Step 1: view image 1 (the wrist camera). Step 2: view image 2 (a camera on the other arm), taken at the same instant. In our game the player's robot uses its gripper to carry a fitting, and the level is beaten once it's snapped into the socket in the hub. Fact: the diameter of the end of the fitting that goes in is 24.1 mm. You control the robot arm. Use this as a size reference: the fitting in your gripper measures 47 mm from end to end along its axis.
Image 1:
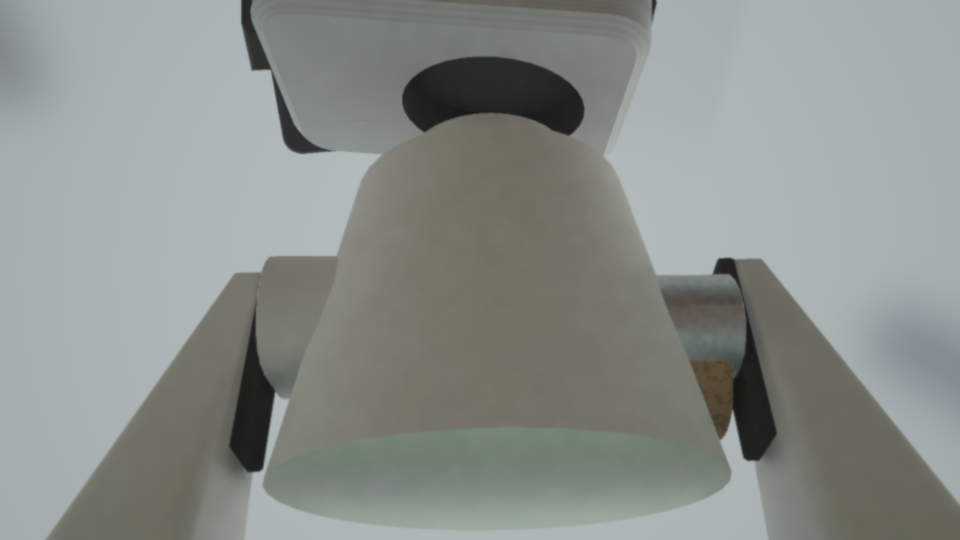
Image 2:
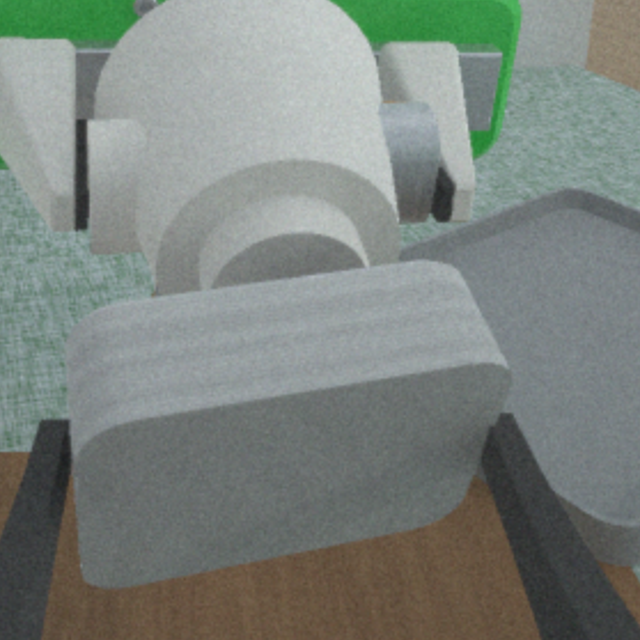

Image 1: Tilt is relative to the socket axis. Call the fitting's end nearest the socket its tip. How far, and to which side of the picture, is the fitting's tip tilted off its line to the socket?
5° to the left
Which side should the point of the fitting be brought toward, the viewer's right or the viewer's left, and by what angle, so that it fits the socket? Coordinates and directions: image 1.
The viewer's right, 5°
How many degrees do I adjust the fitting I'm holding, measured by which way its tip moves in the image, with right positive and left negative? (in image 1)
5°
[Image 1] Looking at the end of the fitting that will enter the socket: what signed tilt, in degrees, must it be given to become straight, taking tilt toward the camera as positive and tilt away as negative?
8°
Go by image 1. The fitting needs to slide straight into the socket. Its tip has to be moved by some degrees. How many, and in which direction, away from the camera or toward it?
8 degrees, toward the camera.
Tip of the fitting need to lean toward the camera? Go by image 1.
Yes
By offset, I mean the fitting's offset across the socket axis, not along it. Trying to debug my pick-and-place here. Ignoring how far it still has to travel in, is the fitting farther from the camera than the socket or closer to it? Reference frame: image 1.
Farther
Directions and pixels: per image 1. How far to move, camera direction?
2.2 mm toward the camera.
